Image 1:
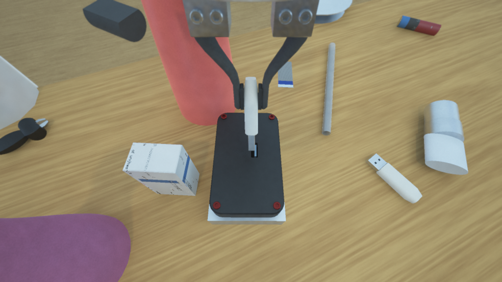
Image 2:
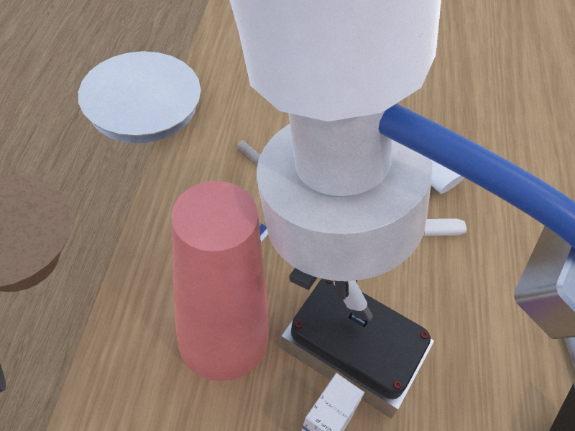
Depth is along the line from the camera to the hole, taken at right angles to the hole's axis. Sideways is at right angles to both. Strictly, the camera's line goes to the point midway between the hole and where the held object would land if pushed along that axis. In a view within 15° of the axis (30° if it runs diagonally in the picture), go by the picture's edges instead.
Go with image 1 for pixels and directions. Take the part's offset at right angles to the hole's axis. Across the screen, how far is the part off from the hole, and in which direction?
2.1 mm to the left

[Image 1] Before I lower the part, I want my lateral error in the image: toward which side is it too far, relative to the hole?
The left.

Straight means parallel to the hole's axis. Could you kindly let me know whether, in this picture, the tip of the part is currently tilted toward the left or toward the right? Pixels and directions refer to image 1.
The tip is tilted toward the right.

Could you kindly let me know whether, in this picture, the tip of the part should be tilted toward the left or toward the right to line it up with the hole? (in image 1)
The tip should be tilted toward the left.

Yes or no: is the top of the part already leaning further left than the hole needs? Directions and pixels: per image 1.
yes

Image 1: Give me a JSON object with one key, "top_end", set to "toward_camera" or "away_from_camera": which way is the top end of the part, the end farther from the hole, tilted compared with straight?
{"top_end": "away_from_camera"}

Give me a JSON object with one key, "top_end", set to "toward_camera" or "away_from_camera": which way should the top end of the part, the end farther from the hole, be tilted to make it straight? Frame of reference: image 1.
{"top_end": "toward_camera"}

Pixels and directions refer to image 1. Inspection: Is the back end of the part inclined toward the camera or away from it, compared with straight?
The back end is inclined 32.9° away from the camera.

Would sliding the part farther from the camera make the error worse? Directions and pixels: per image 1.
No

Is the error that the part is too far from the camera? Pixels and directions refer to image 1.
No
